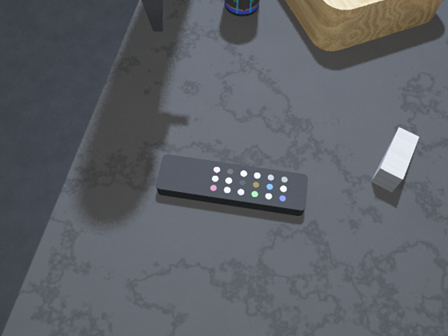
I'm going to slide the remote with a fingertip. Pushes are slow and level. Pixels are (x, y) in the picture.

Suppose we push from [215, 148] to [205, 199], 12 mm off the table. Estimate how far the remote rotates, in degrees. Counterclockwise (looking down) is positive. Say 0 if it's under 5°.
31
